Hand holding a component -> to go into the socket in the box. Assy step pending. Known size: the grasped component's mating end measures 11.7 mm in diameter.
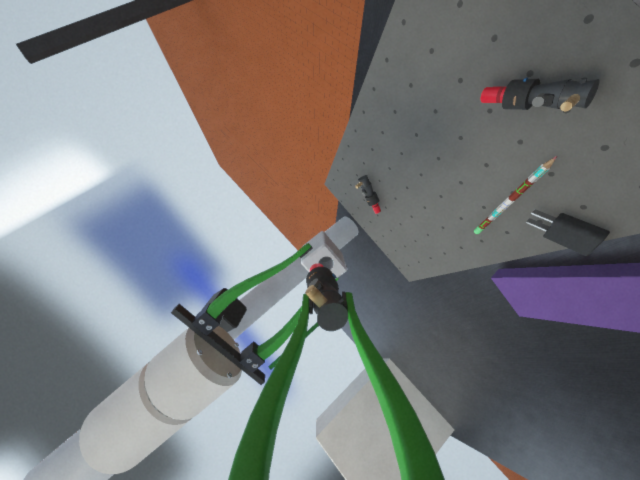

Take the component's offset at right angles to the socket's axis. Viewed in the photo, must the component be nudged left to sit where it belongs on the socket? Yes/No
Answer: No
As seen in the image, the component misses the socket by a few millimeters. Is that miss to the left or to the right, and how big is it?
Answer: To the left, 8.3 mm
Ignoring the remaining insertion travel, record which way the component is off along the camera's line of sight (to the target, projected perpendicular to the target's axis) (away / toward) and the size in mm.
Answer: Toward, 4.4 mm
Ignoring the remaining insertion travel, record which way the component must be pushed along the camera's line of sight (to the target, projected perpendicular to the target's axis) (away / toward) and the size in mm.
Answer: Away, 4.4 mm
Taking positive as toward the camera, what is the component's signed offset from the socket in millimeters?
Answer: +4.4 mm
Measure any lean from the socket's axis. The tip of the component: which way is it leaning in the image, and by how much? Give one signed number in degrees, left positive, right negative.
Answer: 5°
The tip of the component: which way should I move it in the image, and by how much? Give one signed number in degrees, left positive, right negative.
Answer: -5°
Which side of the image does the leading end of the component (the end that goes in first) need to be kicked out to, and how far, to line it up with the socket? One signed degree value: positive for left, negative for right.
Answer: -5°
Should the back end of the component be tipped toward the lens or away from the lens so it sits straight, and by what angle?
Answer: Away from the lens, 4°
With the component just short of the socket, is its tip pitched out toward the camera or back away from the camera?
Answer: Back away from the camera
